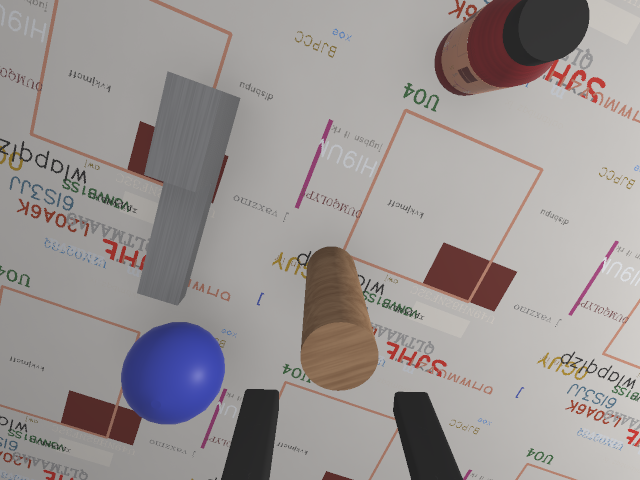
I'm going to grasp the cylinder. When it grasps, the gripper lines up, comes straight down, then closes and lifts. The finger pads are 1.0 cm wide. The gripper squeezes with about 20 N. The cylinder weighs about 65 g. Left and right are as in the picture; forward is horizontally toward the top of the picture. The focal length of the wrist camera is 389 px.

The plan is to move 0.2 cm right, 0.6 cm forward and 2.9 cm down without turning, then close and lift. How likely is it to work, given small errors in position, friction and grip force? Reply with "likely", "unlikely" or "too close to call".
likely

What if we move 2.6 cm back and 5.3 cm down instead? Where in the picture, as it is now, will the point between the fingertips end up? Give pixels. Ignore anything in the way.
(331, 376)

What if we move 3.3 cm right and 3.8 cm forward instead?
(428, 313)
